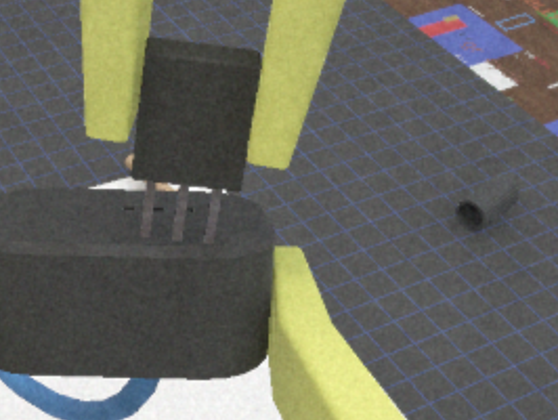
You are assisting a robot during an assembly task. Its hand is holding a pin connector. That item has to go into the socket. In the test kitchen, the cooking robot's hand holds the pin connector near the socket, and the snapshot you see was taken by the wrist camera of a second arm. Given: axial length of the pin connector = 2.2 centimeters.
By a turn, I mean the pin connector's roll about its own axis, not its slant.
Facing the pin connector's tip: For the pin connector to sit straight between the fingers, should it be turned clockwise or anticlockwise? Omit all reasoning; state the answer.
Anticlockwise
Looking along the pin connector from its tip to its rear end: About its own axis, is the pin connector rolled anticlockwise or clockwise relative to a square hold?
Clockwise
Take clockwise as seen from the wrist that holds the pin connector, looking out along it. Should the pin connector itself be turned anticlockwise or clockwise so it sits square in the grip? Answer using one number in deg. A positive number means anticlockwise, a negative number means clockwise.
-6
